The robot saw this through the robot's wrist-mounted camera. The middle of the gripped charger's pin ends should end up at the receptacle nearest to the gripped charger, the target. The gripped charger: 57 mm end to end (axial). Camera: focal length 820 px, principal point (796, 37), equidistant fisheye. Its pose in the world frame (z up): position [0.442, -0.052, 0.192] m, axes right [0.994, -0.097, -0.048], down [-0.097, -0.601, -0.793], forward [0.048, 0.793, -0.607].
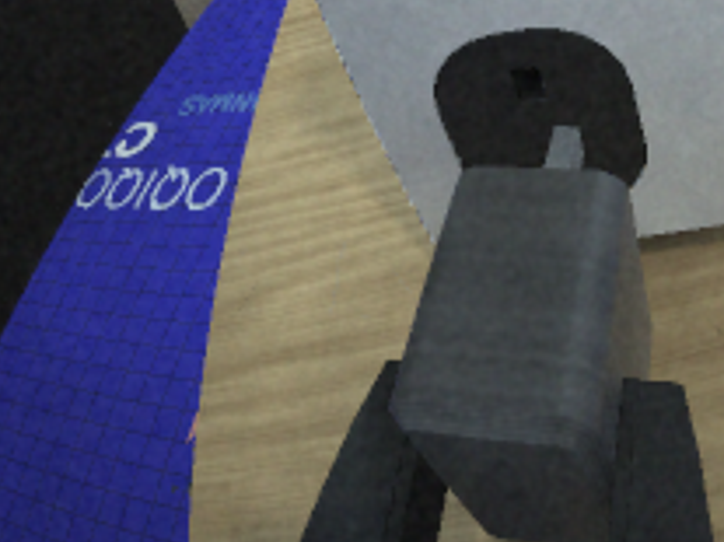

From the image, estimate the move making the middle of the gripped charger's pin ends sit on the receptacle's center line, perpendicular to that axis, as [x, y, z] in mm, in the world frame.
[-7.2, -0.6, 0.4]
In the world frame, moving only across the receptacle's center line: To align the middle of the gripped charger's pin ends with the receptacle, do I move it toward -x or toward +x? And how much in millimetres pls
7 mm -x
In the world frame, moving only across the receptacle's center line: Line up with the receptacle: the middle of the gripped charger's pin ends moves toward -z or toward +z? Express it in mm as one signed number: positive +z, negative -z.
0
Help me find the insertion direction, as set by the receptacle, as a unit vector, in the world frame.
[-0.08, 1.00, 0.00]
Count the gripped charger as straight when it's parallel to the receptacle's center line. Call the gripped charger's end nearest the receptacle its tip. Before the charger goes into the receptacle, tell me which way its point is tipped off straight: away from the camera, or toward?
Toward
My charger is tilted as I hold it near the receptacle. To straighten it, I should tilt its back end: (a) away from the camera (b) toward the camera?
b
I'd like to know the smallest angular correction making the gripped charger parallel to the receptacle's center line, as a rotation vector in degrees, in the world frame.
[0, 0, 8]
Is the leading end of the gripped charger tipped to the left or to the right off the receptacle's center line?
right
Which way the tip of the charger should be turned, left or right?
It should be turned to the left.
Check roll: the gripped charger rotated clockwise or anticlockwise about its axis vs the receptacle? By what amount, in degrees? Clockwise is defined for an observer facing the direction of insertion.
5 deg clockwise
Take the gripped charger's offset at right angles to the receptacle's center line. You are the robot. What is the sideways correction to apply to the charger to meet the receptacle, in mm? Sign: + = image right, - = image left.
-7 mm
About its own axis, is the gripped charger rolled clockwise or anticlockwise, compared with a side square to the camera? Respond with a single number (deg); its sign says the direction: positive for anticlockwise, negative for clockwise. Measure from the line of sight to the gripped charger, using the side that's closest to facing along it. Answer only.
+16
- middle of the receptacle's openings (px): (542, 130)
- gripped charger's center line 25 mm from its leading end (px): (555, 303)
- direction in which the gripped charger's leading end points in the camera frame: [-0.03, -0.61, 0.79]
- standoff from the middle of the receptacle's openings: 15 mm
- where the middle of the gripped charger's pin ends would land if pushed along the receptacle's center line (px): (580, 126)
